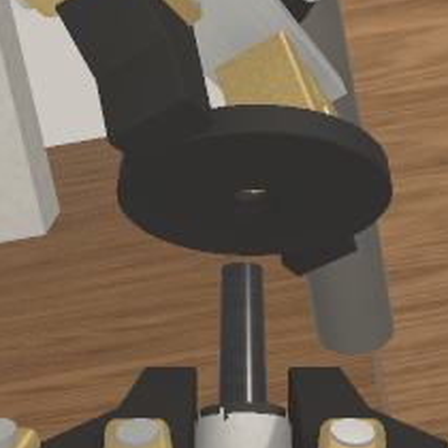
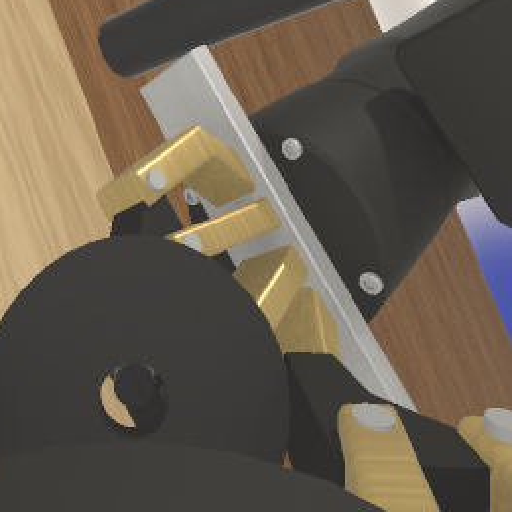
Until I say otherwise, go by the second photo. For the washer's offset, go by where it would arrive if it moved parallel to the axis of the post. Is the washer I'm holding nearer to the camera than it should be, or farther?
It's nearer than it should be.
